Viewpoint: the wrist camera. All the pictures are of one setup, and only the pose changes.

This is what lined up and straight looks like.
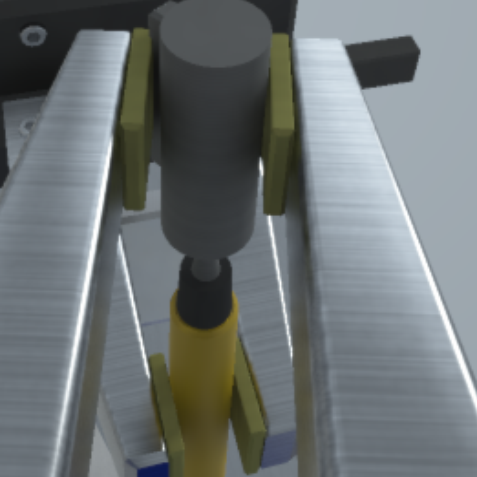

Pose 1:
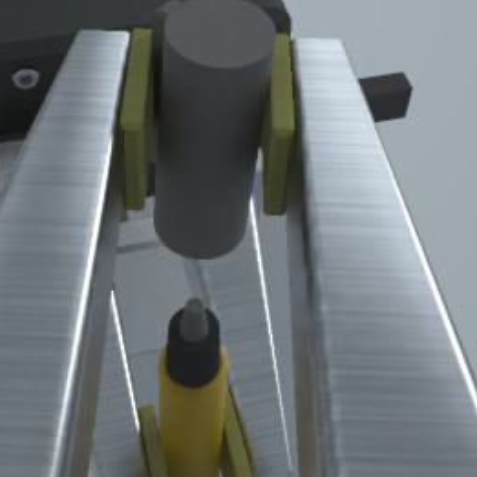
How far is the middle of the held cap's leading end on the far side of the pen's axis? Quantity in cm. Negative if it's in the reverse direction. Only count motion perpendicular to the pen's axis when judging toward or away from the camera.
0.43
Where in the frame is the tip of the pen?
(194, 305)
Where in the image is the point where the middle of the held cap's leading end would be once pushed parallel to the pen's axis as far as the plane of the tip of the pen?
(198, 275)
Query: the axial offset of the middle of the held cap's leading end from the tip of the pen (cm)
1.10 cm

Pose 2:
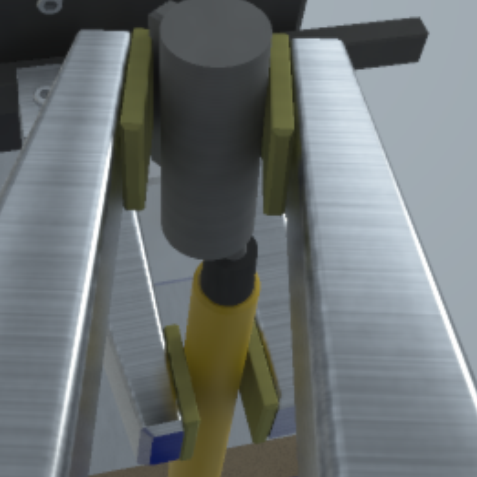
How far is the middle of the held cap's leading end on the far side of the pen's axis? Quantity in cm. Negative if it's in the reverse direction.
-0.27
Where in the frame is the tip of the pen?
(236, 223)
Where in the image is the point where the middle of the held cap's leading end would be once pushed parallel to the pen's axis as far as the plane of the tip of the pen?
(205, 237)
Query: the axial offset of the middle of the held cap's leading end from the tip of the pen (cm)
0.32 cm

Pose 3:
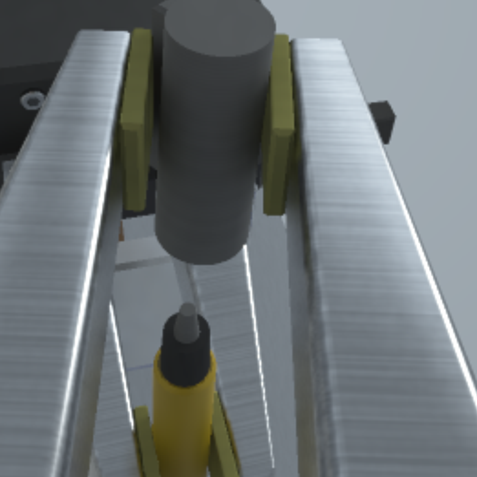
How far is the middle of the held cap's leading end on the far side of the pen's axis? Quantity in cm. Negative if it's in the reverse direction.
-0.38
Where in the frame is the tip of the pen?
(187, 309)
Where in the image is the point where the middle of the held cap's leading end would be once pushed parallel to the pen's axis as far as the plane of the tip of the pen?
(195, 334)
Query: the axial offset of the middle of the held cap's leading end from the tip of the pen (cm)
2.18 cm

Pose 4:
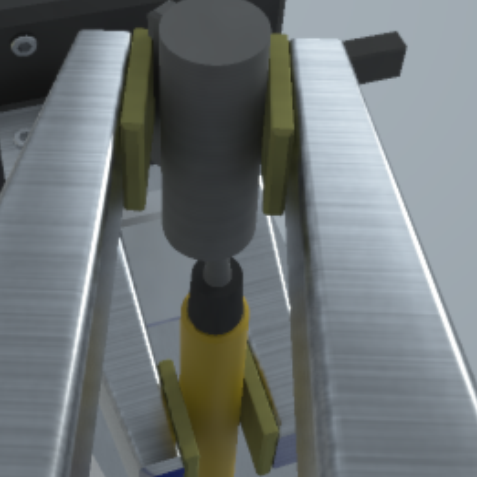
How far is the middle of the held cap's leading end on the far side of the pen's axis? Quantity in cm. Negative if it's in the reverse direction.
-0.01
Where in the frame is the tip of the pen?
(218, 249)
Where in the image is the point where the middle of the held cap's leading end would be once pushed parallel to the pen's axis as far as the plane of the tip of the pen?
(207, 249)
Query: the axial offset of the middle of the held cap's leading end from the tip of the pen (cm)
0.52 cm

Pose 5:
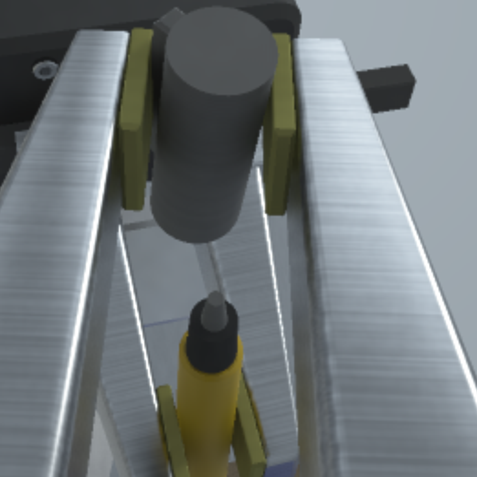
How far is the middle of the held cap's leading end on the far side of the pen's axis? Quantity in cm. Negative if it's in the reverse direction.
0.35
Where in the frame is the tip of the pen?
(216, 298)
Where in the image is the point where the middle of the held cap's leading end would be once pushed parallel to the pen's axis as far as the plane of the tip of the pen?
(191, 273)
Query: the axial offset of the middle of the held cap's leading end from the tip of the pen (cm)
1.58 cm
